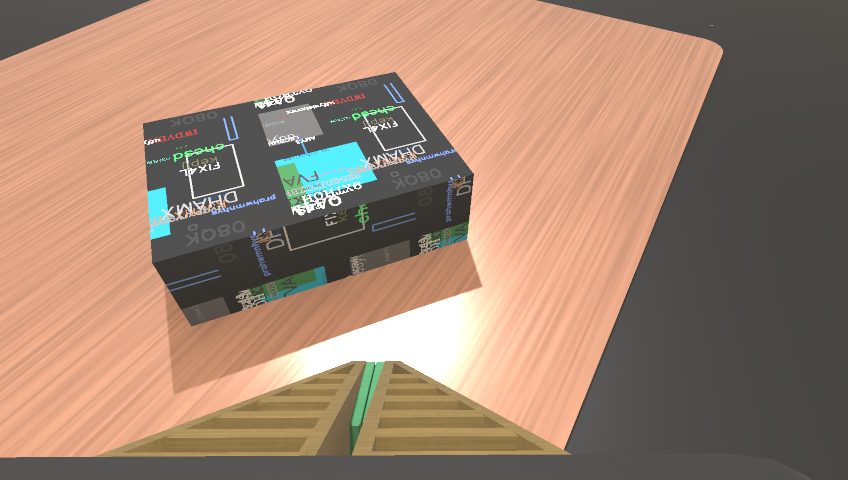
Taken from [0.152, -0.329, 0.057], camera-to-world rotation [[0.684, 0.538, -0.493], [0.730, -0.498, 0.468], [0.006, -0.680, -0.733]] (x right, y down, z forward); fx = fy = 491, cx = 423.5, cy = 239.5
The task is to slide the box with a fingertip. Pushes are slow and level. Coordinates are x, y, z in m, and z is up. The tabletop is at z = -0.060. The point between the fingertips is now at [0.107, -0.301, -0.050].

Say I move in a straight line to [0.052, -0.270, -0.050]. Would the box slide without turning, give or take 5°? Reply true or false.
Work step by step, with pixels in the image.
The push goes from [376, 389] to [341, 207].
In the image, it goes mostly up.
The center of mass is at [307, 182]. Projected to the push's height, it's at [309, 191].
The push's line passes right of the center of mass.
Pushing up, right of the center of mass, turns it counterclockwise.
Answer: false

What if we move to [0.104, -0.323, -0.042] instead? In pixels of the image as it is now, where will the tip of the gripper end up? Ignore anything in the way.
[281, 429]
